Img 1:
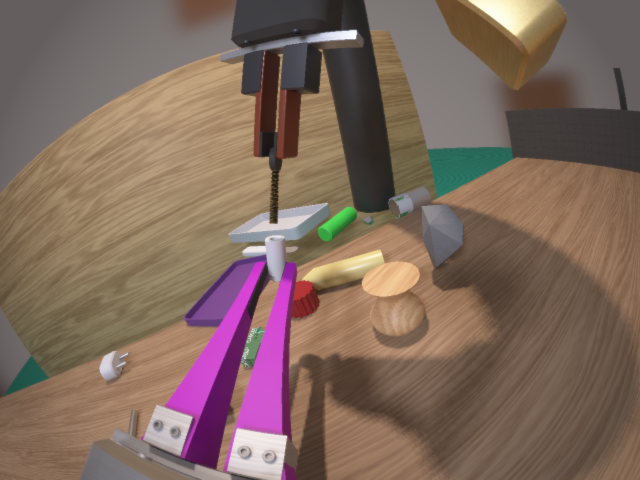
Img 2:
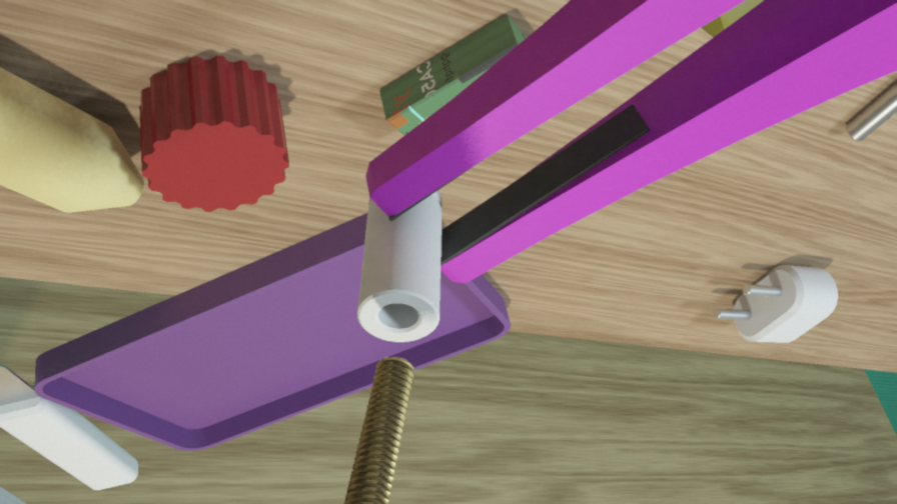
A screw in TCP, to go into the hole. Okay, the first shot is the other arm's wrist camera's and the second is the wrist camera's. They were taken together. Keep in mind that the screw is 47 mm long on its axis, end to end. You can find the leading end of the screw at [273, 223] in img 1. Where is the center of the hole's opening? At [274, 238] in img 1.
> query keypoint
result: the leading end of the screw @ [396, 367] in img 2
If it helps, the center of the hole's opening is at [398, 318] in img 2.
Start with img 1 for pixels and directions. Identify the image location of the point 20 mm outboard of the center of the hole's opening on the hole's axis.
[272, 207]
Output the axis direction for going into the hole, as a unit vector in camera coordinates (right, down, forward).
[0.03, 0.95, 0.32]
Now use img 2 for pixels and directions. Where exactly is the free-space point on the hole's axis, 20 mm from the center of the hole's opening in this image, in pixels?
[391, 425]
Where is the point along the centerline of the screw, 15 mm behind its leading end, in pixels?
[377, 452]
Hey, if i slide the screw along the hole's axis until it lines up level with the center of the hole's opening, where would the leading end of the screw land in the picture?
[399, 317]
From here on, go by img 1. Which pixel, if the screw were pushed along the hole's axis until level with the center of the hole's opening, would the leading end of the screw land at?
[274, 238]
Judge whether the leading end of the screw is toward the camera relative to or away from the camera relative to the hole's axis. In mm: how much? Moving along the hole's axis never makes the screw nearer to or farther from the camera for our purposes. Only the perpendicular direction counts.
0.2 mm toward
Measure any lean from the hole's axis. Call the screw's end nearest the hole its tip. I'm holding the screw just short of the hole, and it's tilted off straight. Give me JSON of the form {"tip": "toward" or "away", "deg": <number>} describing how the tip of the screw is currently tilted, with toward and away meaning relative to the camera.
{"tip": "toward", "deg": 4}
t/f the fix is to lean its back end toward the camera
true
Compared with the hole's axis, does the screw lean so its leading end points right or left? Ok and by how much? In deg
6° left
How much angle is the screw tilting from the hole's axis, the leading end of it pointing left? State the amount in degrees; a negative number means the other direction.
6
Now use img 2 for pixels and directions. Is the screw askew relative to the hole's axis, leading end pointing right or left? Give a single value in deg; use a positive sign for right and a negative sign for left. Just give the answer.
7
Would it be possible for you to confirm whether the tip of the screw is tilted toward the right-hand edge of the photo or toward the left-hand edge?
It is tilted toward the right-hand edge.
